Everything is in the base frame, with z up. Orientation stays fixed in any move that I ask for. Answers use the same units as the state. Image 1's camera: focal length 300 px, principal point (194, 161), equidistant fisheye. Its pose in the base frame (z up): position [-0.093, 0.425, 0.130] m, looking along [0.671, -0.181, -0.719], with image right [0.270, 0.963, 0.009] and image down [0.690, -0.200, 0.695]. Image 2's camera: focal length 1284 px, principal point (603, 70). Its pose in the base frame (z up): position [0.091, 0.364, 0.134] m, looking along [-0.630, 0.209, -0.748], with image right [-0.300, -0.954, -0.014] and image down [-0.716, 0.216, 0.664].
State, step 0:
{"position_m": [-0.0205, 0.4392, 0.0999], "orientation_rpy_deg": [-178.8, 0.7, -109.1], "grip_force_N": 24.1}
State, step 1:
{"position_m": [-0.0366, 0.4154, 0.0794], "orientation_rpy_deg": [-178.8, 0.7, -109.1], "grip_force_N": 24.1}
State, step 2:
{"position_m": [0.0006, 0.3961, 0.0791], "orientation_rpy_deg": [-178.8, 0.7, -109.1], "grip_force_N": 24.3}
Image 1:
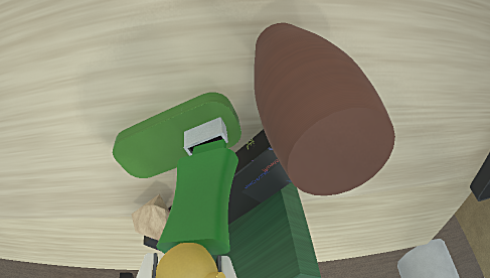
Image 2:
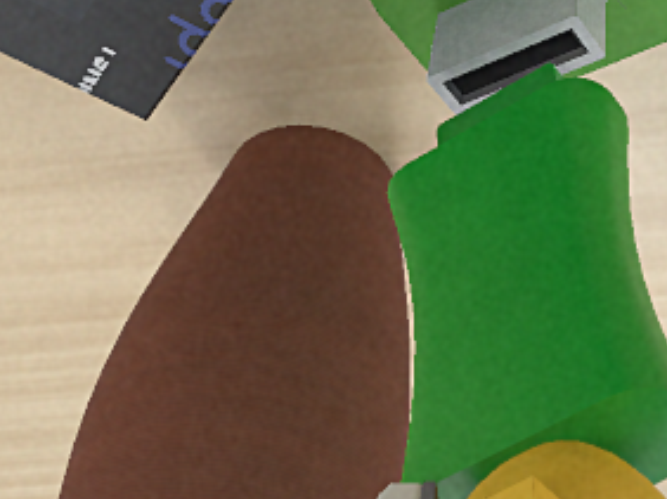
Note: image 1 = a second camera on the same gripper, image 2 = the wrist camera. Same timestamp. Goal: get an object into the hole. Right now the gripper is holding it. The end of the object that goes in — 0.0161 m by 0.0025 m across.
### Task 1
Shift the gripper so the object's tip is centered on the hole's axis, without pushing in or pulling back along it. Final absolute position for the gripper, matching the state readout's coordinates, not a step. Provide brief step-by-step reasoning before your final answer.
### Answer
Now at [0.0006, 0.3961, 0.0791]
Move by [0.0019, -0.0024, 0.0000]
x: 0.0006 + 0.0019 = 0.0025
y: 0.3961 - 0.0024 = 0.3937
z: 0.0791 + 0.0000 = 0.0791
Answer: [0.0025, 0.3937, 0.0791]
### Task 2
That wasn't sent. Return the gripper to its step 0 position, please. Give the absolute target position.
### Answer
[-0.0205, 0.4392, 0.0999]
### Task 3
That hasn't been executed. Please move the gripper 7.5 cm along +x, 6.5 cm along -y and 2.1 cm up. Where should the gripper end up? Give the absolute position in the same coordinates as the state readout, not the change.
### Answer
[0.0756, 0.3311, 0.1001]
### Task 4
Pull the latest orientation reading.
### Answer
[-178.8, 0.7, -109.1]
